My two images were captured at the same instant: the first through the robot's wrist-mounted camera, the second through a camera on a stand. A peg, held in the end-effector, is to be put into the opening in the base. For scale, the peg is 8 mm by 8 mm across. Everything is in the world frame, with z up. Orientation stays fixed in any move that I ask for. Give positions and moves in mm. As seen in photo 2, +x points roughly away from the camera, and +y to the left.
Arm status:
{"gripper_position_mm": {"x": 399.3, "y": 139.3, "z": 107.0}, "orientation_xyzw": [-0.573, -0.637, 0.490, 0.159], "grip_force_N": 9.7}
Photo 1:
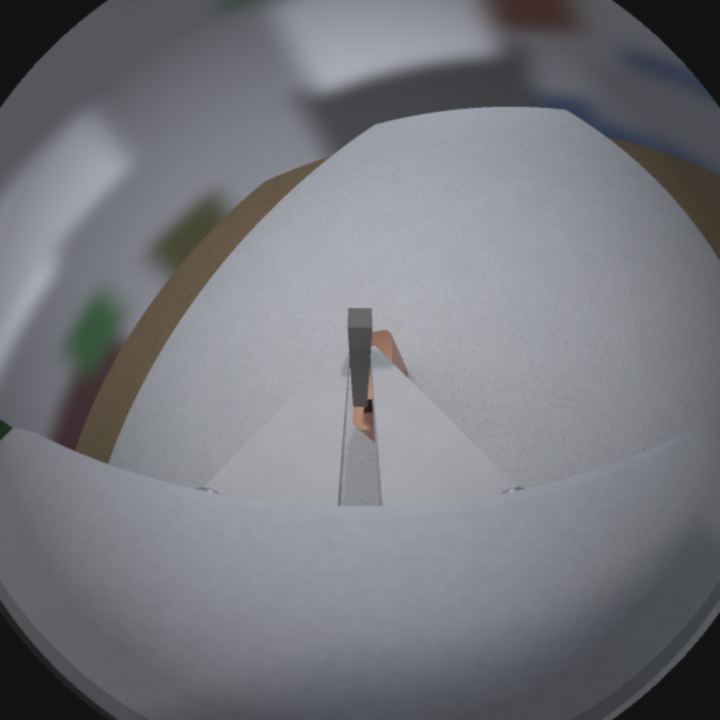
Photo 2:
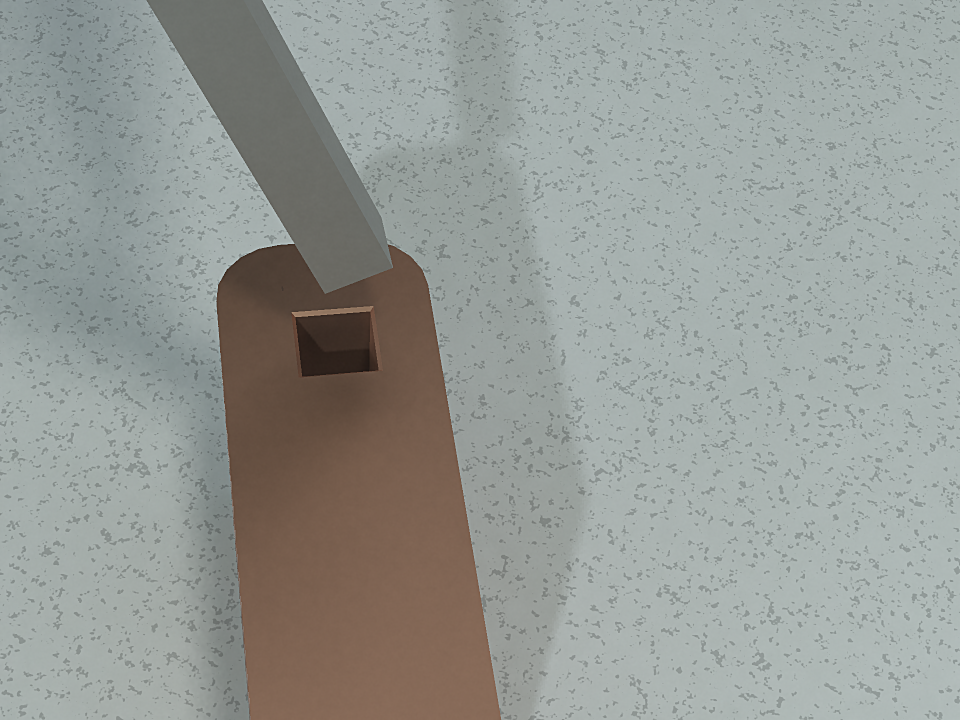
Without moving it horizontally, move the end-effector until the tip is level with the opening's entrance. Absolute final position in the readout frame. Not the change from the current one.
{"x": 399.3, "y": 139.3, "z": 94.4}
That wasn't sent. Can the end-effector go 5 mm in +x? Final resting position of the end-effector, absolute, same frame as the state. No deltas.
{"x": 404.3, "y": 139.3, "z": 107.0}
